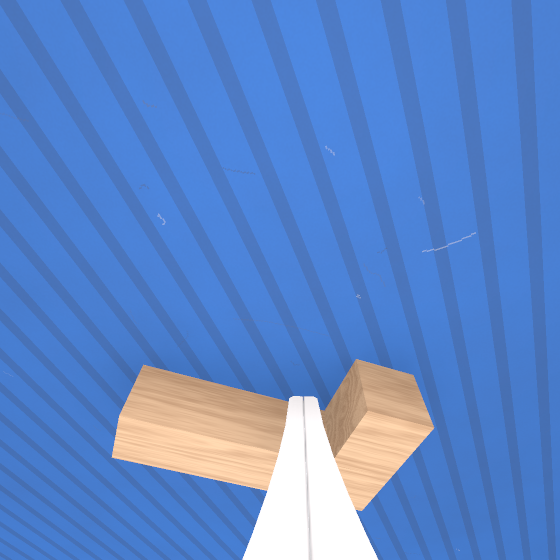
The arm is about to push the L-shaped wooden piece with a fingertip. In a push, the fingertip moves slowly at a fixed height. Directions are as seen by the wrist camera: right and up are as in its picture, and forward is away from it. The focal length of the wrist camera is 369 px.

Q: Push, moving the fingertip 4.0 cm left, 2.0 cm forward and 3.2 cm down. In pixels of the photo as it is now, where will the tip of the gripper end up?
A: (212, 456)

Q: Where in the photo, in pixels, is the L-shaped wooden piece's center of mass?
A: (281, 434)

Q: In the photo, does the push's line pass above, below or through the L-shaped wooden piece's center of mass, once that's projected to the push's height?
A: Above it

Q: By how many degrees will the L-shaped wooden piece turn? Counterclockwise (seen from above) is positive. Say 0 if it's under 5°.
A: 23
